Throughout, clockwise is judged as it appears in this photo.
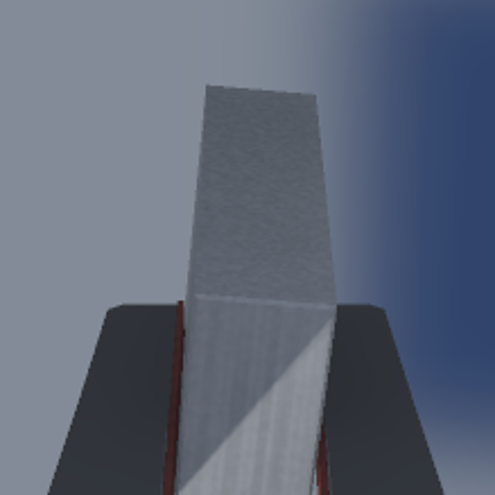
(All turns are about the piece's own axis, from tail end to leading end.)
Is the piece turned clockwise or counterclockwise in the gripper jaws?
Clockwise
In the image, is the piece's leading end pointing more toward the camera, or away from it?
Away
